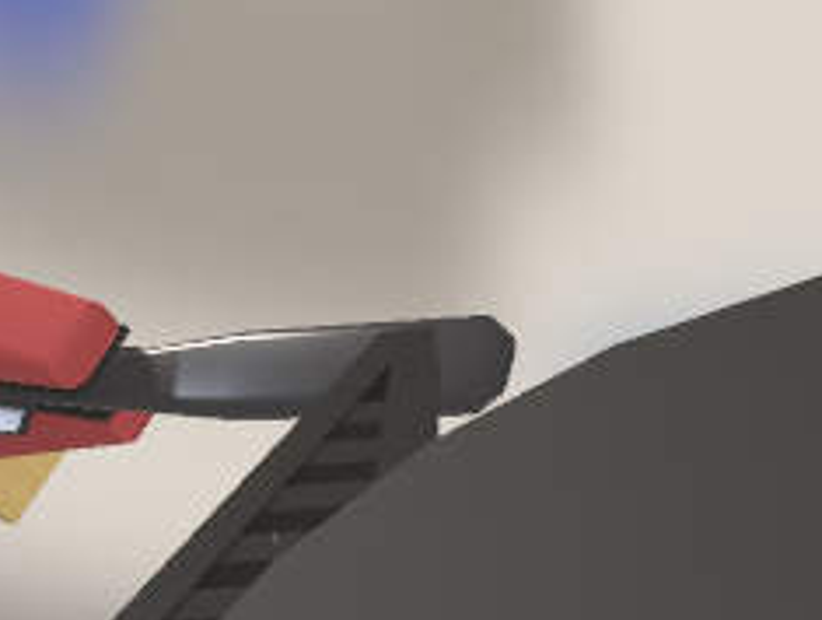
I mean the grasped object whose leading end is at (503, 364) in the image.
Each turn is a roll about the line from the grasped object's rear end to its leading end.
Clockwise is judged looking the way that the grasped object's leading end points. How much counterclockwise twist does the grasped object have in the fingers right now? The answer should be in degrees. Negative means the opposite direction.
-12

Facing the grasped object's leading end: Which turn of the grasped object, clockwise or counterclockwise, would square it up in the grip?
clockwise

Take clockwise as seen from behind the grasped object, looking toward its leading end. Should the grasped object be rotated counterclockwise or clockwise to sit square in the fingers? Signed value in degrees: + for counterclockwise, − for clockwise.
12
